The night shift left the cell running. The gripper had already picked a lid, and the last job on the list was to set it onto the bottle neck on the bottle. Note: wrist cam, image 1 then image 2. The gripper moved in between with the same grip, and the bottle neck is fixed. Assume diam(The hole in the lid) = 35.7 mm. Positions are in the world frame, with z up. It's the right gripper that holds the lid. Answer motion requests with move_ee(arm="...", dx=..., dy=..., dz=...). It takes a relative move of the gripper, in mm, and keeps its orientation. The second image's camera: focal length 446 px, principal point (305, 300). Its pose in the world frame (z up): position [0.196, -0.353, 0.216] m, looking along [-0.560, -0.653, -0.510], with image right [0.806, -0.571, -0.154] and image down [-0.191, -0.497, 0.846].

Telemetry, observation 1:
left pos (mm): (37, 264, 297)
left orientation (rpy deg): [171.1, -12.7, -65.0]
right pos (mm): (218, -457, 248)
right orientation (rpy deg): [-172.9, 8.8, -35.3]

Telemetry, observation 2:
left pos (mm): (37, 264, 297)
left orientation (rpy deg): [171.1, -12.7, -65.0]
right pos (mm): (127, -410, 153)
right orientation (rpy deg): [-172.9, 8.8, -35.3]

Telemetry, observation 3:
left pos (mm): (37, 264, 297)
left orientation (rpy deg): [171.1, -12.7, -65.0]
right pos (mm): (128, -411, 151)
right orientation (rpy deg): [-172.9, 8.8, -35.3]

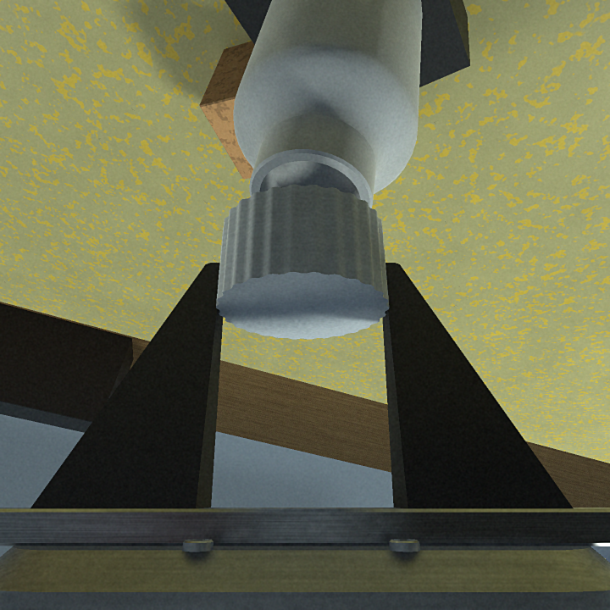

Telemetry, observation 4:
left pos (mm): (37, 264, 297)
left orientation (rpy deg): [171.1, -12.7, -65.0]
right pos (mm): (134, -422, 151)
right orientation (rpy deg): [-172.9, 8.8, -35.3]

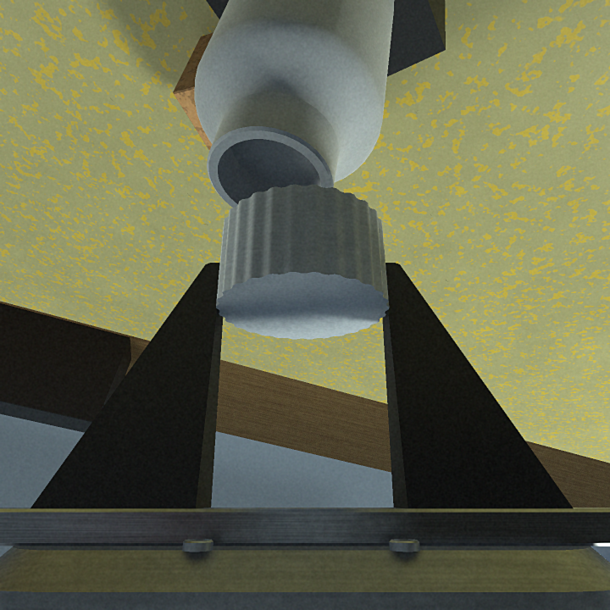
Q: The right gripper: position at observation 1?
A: (218, -457, 248)
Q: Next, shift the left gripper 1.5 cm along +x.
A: move_ee(arm="left", dx=15, dy=0, dz=0)
